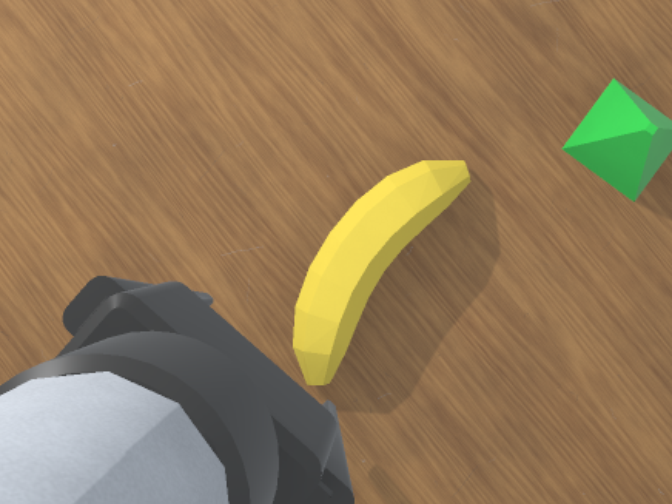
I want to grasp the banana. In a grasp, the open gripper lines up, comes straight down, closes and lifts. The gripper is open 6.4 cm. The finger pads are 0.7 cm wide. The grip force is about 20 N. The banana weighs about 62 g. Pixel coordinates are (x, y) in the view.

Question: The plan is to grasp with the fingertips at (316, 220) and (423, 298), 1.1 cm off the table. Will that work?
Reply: Yes.
